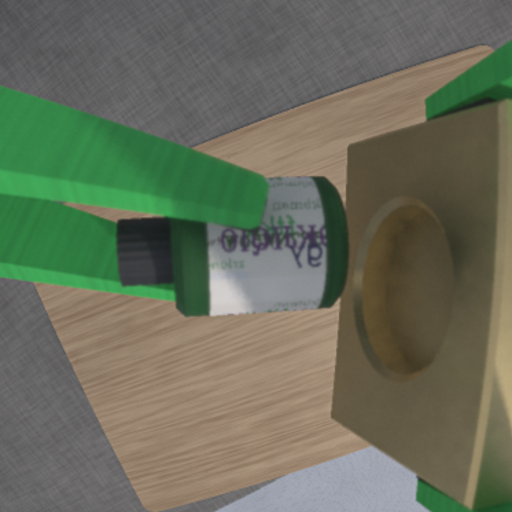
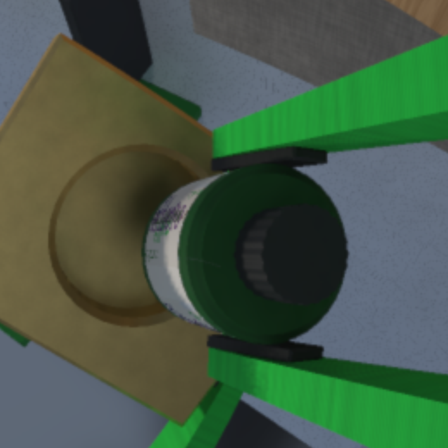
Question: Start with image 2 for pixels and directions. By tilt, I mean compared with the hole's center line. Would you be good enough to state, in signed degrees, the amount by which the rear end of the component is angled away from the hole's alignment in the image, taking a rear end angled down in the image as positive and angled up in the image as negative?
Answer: -13°
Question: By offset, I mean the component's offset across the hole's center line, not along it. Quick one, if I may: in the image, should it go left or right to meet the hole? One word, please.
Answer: left
